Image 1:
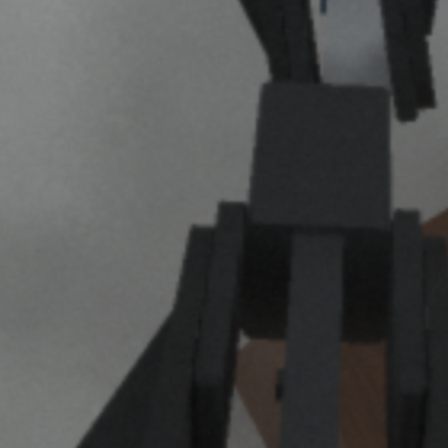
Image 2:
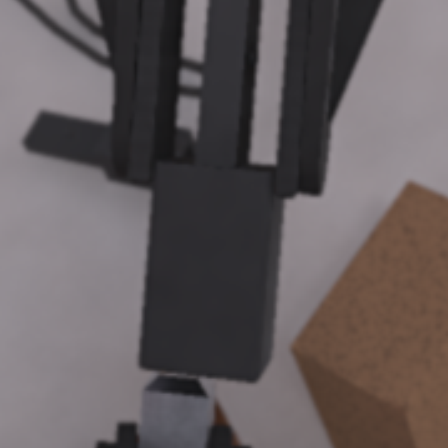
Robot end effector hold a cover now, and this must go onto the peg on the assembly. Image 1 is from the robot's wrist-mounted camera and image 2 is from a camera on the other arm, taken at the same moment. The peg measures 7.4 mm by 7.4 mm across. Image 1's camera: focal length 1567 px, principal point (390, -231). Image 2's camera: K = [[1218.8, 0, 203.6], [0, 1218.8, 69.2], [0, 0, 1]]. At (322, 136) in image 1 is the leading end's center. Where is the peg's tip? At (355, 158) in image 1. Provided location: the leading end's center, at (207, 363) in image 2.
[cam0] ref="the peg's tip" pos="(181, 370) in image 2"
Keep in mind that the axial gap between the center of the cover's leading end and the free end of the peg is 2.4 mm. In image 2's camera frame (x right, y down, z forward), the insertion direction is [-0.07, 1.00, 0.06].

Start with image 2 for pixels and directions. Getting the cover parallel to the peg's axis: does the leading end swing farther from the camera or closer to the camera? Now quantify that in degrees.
Farther, 4 deg
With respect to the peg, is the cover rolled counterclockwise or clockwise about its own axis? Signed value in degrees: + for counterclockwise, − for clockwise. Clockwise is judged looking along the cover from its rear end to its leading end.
-3
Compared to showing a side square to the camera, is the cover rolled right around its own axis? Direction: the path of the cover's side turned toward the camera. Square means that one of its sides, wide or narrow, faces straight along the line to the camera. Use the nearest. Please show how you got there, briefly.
Across its leading end, its midline runs from (149, 356) to (266, 371)
Square to the camera, that would run from (147, 358) to (266, 368)
So it's rolled about 9° left
So: No
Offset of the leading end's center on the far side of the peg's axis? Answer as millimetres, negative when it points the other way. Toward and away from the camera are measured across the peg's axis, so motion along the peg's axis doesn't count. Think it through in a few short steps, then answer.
Image 2: leading end at (207, 363), peg at (181, 370)
Image 1: leading end at (322, 136), peg at (355, 158)
Let g be the gap along the axis, d the offset away from image 2's camera, and s the offset to the right in image 2
s ≈ 2.8 mm
In image 2 it looks 0.9 mm out along the axis: 0.95 g + 0.3 d = 0.9
In image 1 it looks -2.2 mm out along the axis: 0.54 g + 0.84 d + 0.11 s = -2.2
Solving: g = 2.4 mm, d = -4.5 mm
So: -4.5
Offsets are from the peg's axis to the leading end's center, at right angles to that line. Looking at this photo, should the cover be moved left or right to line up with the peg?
It should be moved left.
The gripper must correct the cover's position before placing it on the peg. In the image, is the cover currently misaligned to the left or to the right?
To the right
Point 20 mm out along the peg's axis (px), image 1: (352, 279)
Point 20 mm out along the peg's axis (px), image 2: (194, 195)
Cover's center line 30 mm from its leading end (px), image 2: (229, 89)
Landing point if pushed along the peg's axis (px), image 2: (205, 385)
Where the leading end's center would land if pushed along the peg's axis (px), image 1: (323, 123)
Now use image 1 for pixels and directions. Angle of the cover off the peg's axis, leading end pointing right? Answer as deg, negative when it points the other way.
0
